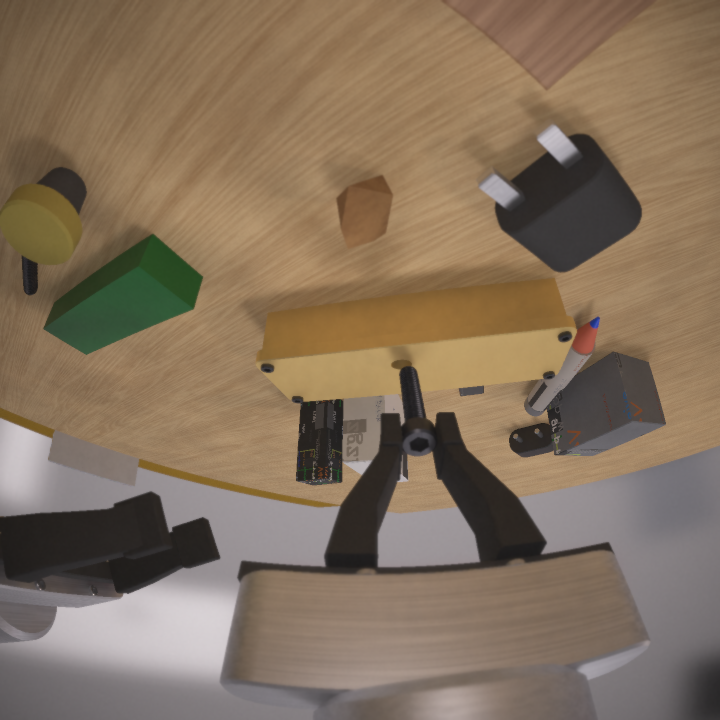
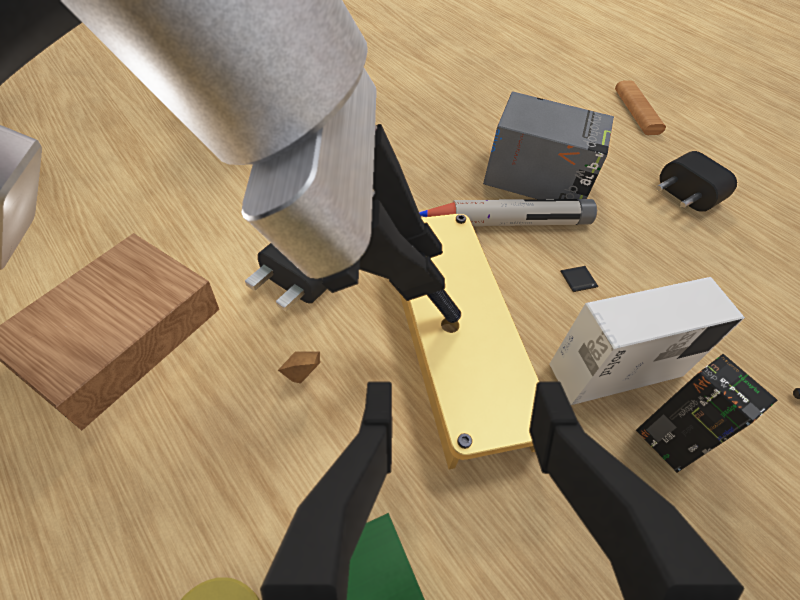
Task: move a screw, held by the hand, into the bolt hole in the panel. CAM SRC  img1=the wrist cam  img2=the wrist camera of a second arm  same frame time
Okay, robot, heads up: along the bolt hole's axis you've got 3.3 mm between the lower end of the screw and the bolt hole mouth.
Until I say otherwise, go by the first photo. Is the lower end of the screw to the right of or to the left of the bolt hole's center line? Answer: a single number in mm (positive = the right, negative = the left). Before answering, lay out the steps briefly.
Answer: Tip at (408, 373), bolt hole at (401, 364)
Gap along the axis ≈ 3.3 mm
Pushed straight in, it lands at (407, 366)
Its miss has a component of 6.3 px to the right
Scale that way ≈ 2.37 px/mm
Offset = 6.3 / 2.37 = 2.7 mm
Answer: +2.7
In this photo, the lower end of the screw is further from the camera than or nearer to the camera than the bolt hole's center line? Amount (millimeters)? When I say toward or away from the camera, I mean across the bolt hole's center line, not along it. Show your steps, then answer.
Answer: The first photo: tip at (408, 373), bolt hole at (401, 364)
The second photo: tip at (454, 316), bolt hole at (450, 324)
Let g be the gap along the axis, d the offset away from the first photo's camera, and s the offset to the right in the first photo
s ≈ 2.7 mm
In the first photo it looks 3.8 mm out along the axis: 0.89 g + 0.46 d = 3.8
In the second photo it looks 0.8 mm across the axis (right is positive): 0.93 d - 0.36 s = 0.8
Solving: g = 3.3 mm, d = 1.9 mm
Answer: Further, 1.9 mm
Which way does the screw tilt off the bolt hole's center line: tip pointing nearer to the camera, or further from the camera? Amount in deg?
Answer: Further, 32 degrees
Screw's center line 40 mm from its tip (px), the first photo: (418, 436)
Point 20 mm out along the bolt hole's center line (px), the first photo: (403, 409)
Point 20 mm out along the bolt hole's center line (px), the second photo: (456, 299)
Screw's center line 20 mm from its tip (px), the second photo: (436, 293)
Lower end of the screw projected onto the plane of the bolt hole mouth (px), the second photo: (453, 320)
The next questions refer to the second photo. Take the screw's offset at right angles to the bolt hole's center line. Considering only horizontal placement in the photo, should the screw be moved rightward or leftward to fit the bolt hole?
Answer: It should be moved leftward.
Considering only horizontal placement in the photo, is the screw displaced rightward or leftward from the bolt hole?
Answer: It's displaced rightward.
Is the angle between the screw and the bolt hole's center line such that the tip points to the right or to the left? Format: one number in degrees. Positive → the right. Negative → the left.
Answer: +31
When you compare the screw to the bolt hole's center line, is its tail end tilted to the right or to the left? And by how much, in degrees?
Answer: Left, 31 degrees
